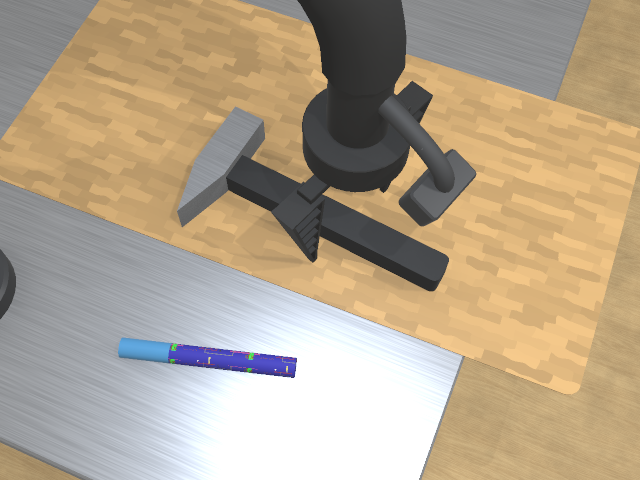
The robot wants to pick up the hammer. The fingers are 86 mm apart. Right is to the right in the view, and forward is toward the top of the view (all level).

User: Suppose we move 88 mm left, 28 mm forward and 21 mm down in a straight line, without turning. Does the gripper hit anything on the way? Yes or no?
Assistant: Yes
